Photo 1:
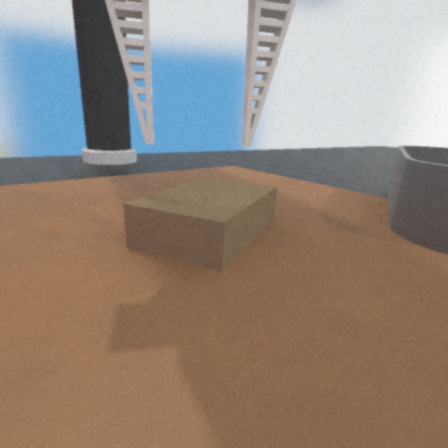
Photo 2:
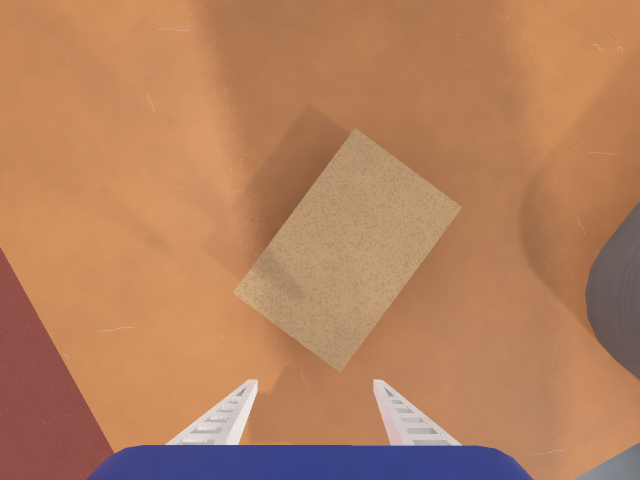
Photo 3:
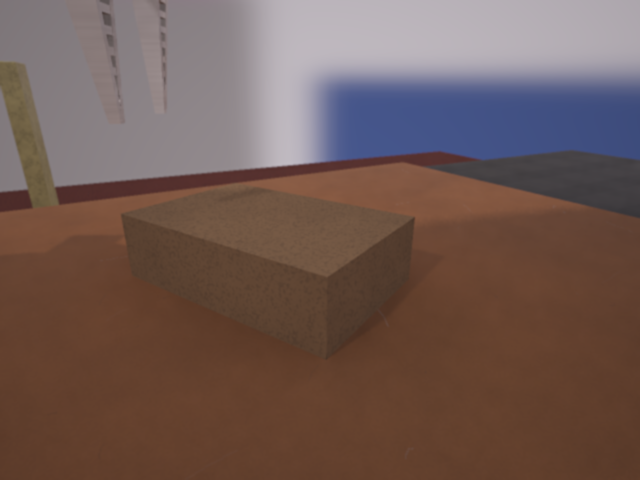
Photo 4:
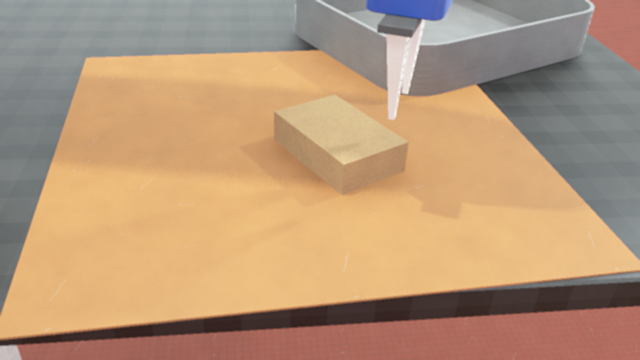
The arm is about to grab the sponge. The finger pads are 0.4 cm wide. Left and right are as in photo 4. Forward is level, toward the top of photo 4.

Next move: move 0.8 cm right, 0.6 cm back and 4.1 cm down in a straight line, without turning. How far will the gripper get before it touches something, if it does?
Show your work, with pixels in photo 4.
Path of the gripper's tip: [398, 104] to [403, 155]
Height above the table: 6.5 cm to 2.4 cm
Nothing is in the way.
Answer: All the way
